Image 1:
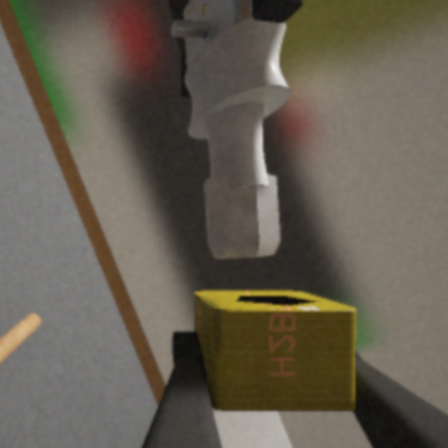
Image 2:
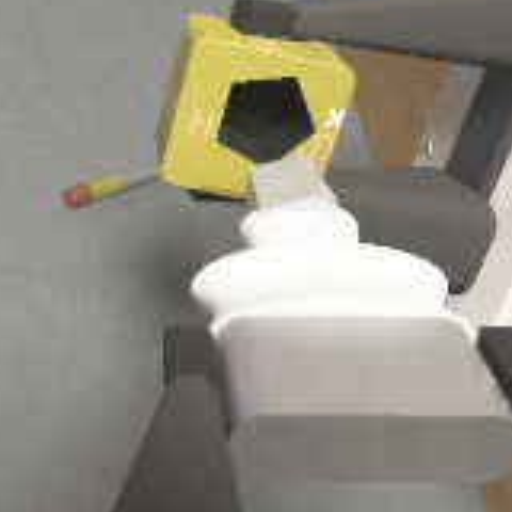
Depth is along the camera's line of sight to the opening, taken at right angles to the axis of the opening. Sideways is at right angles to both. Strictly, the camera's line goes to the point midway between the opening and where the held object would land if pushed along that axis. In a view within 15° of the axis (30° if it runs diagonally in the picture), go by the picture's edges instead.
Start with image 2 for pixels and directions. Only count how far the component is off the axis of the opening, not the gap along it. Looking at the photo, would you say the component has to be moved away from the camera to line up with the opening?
No
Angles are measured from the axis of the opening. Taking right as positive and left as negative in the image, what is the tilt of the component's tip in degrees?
3°
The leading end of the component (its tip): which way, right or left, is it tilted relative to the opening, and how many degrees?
Right, 3°
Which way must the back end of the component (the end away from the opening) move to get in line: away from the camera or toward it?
Toward it
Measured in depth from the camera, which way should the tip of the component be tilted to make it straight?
Away from the camera
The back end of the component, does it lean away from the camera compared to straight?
Yes
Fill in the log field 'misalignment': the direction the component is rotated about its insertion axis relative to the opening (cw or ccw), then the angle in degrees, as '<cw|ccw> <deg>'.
ccw 12
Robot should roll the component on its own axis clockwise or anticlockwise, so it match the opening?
clockwise
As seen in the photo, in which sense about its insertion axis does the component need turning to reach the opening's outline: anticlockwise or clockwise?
clockwise
